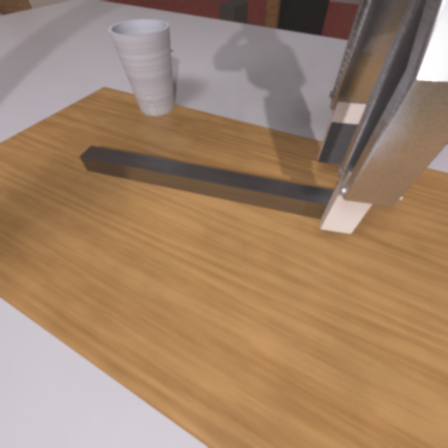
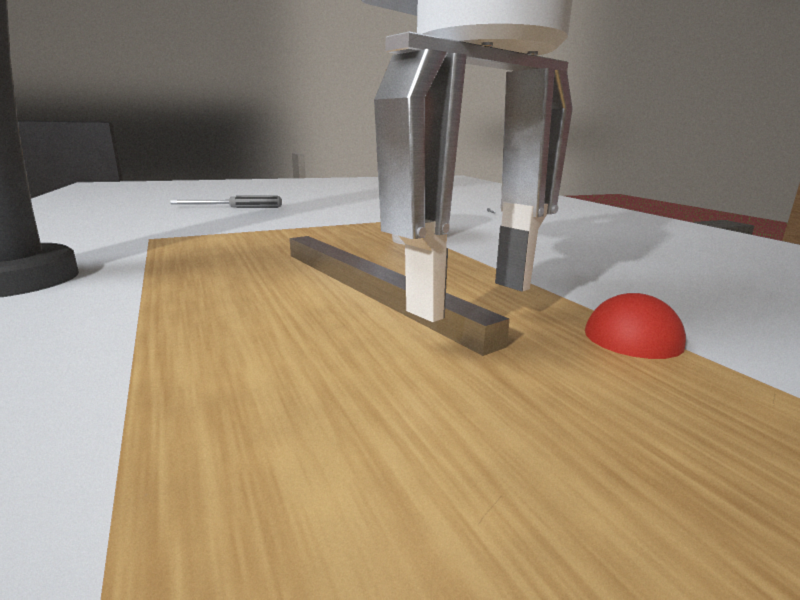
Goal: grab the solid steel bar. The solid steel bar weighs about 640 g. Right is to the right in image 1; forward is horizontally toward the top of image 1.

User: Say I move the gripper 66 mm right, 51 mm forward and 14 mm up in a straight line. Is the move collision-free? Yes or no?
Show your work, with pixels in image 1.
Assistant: Path of the gripper's tip: (332, 189) to (397, 135)
Height above the table: 23 mm to 37 mm
Nothing is in the way.
Answer: Yes
